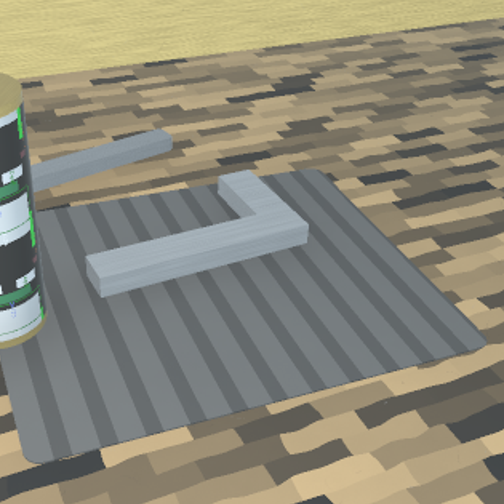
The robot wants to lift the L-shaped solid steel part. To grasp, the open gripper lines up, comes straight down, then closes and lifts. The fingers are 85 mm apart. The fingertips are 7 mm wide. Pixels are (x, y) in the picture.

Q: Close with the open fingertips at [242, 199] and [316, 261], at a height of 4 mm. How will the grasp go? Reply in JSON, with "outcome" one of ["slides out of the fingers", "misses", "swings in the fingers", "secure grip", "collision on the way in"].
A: {"outcome": "collision on the way in"}
